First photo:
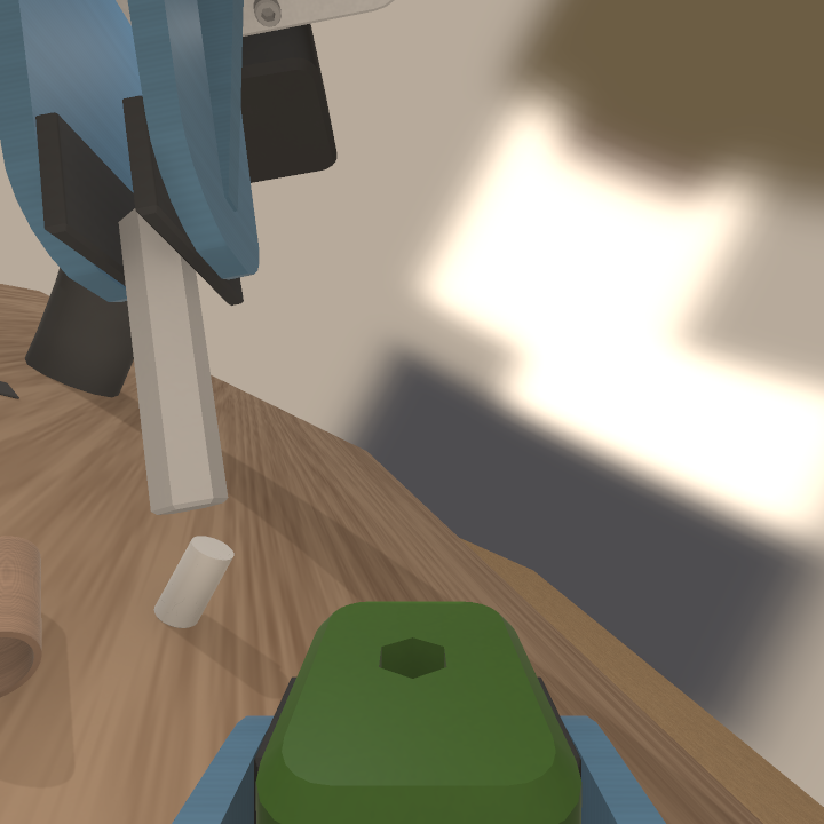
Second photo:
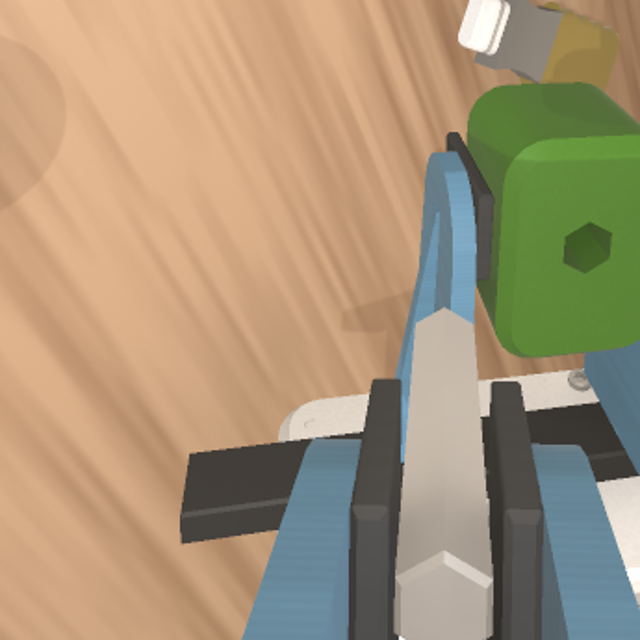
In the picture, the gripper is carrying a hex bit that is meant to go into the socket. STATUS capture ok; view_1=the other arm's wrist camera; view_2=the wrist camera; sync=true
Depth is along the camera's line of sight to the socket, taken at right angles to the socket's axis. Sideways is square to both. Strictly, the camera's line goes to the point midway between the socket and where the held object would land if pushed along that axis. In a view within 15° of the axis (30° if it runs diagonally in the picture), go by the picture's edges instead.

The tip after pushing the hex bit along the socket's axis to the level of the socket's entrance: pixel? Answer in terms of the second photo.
[420, 257]
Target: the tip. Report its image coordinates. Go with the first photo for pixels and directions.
[191, 508]
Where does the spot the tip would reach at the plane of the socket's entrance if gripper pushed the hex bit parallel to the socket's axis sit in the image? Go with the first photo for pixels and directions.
[192, 653]
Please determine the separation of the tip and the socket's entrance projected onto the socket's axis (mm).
16.5
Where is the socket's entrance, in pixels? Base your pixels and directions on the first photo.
[412, 656]
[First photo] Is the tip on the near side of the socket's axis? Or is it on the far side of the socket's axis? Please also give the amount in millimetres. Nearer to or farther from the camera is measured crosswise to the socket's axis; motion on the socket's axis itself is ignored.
6.5 mm to the far side
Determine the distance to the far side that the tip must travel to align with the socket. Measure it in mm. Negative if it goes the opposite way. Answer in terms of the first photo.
-6.5
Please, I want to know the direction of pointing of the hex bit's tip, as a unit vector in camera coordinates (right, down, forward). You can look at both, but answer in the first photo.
[0.21, 0.96, -0.18]
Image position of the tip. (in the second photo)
[444, 338]
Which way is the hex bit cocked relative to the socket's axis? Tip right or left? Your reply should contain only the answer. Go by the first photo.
Right
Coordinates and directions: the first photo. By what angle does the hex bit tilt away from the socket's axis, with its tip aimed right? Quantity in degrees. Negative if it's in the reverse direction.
9
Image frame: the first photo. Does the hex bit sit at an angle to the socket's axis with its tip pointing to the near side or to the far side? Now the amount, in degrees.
13° to the near side
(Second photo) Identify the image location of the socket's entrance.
[587, 247]
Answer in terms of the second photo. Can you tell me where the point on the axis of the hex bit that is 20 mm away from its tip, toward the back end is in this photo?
[444, 451]
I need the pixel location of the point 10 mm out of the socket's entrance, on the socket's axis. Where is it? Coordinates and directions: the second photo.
[616, 290]
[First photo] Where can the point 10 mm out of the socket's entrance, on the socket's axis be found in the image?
[412, 567]
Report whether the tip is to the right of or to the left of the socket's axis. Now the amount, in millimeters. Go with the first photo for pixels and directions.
24.3 mm left
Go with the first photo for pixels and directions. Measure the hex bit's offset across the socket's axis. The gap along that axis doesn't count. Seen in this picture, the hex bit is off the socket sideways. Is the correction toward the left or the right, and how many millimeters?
Toward the right, 24.3 mm
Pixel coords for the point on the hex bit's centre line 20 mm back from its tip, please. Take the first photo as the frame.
[170, 344]
